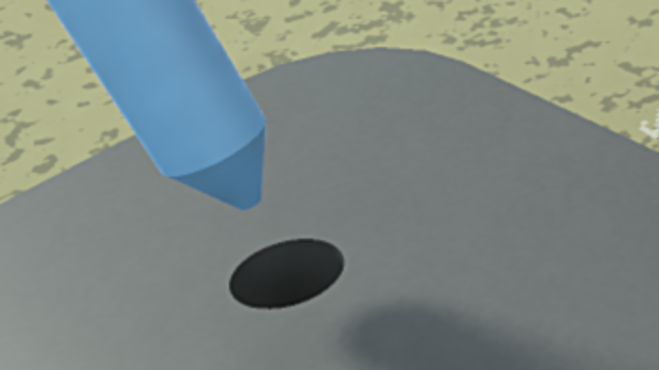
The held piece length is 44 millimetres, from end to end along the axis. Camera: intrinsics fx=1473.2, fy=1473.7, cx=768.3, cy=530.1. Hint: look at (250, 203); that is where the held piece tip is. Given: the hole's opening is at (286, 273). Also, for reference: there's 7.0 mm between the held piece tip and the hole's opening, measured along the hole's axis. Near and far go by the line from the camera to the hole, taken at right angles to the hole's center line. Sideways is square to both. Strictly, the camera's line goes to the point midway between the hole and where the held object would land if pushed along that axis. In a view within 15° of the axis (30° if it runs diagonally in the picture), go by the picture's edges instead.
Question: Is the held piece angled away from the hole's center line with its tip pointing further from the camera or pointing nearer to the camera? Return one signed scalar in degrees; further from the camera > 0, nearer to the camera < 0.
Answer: -11
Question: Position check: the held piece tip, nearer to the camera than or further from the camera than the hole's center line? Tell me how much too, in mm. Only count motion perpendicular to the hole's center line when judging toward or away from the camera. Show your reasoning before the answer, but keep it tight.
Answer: Tip at (250, 203), hole at (286, 273)
Gap along the axis ≈ 7.0 mm
Pushed straight in, it lands at (284, 287)
Its miss has a component of 12.9 px nearer to the camera
Scale that way ≈ 8.02 px/mm
Offset = 12.9 / 8.02 = 1.6 mm
Answer: 1.6 mm nearer
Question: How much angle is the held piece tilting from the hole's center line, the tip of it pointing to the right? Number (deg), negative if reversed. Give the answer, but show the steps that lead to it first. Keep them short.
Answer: Tip at (250, 203)
10 mm back along its center line: (164, 67)
If it were straight, that would be at (196, 68)
The difference has a component of 29.5 px to the left
At about 16.61 px/mm, that's 29.5 / 16.61 = 1.8 mm
Its tail end leans asin(1.8 / 10) = 10° that way, so its tip points to the right
Answer: 10
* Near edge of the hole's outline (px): (299, 304)
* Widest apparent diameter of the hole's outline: 119 px
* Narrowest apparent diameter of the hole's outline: 65 px
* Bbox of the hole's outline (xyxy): [229, 238, 344, 309]
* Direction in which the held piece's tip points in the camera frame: [0.32, 0.72, 0.62]
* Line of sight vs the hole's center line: 57°
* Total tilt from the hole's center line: 15°
